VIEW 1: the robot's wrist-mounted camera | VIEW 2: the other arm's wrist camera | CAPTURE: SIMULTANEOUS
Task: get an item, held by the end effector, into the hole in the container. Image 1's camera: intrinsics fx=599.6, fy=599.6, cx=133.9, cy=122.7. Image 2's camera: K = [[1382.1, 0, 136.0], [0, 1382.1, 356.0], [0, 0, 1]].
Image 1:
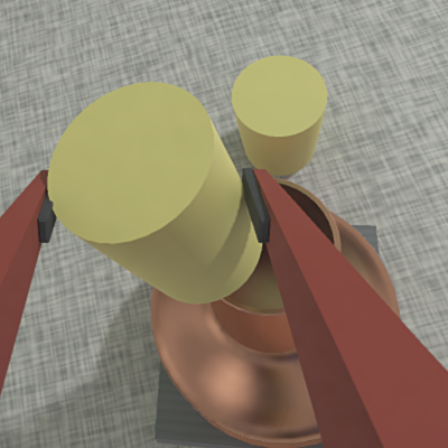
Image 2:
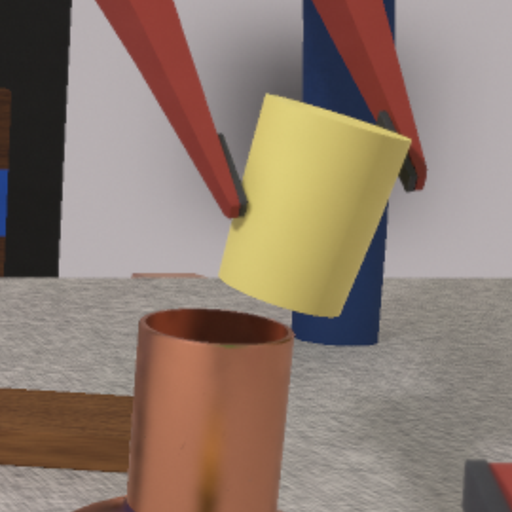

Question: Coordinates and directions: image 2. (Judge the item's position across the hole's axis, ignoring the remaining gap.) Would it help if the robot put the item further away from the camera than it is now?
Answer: No
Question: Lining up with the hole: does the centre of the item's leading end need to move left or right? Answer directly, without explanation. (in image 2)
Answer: Left
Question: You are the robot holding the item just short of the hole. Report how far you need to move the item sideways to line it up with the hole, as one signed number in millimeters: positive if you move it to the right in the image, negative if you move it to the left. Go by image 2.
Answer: -13.3 mm
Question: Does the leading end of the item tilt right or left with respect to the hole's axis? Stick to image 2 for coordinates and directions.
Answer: Left
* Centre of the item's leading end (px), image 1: (201, 242)
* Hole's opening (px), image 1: (264, 241)
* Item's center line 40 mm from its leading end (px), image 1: (129, 159)
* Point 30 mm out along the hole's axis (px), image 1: (260, 188)
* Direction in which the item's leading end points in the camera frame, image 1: [0.41, 0.53, 0.74]
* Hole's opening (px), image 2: (216, 325)
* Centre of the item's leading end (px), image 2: (279, 293)
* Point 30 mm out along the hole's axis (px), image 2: (228, 192)
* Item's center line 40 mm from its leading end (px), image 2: (336, 122)
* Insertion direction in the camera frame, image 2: [-0.07, 0.96, 0.26]
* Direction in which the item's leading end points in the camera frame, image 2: [-0.29, 0.92, 0.25]
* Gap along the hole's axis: 0.0072 m
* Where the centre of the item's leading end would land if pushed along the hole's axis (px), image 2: (276, 324)
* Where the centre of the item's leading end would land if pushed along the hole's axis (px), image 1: (204, 252)
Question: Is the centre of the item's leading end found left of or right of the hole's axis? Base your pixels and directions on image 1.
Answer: Left
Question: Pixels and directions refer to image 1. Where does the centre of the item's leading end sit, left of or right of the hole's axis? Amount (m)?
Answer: Left, 0.0146 m
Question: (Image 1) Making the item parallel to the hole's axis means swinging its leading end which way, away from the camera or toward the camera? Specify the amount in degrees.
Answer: Away, 4.2°
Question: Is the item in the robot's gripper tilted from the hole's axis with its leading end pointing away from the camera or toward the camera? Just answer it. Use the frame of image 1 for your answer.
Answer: Toward
